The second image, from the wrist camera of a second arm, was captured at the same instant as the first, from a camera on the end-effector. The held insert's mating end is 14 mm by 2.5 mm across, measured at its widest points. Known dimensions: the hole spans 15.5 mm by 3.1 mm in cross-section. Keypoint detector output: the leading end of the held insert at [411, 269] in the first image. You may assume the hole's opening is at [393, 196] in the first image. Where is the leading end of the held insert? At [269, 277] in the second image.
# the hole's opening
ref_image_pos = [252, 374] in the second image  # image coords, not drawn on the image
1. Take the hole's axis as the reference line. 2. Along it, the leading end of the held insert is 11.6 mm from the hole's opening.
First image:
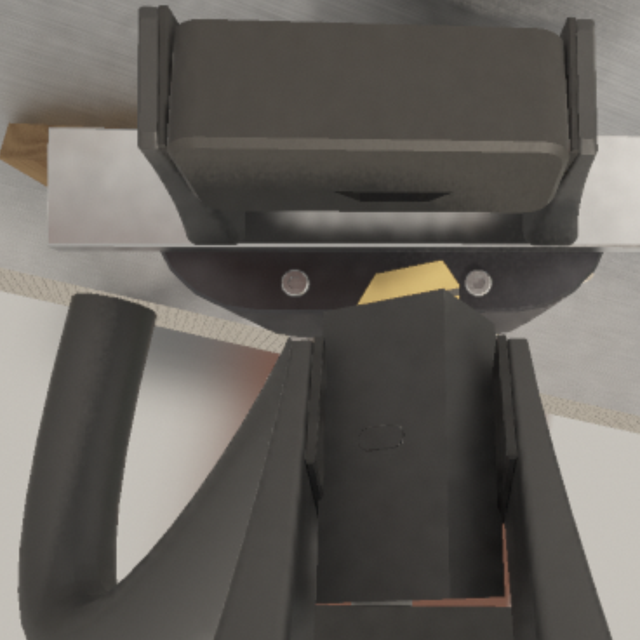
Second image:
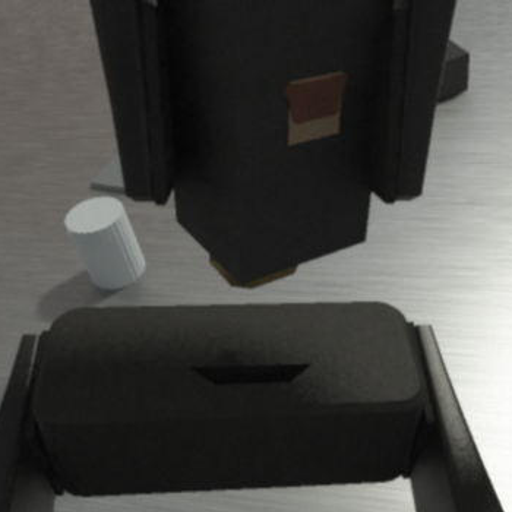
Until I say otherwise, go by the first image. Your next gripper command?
Tilt the held insert's rear end 3.7 degrees further from the camera, pivoting on its tip. Roll it 28.9 degrees clockwise, as seen from its rear end. Shift the held insert 2.2 mm to the left and 4.5 mm further from the camera. Then guide it straight in.
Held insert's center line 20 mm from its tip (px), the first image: [412, 429]
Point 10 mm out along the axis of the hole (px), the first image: [394, 269]
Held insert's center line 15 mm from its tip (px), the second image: [271, 157]
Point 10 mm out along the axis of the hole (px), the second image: [251, 314]
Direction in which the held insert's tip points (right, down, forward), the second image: [-0.05, 0.75, 0.66]
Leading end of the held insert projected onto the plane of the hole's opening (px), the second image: [268, 348]
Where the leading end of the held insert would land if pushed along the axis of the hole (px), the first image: [410, 182]
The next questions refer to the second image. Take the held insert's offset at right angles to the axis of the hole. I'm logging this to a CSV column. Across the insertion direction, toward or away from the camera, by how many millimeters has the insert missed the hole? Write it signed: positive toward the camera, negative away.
-4.6
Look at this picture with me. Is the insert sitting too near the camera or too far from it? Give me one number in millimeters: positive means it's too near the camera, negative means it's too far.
-4.6 mm
